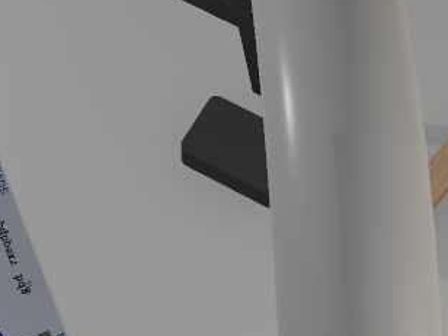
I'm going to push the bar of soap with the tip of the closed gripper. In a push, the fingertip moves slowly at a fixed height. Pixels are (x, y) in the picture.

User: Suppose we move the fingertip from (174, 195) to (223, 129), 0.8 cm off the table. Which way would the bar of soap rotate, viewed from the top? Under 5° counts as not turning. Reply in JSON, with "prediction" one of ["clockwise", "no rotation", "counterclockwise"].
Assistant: {"prediction": "clockwise"}
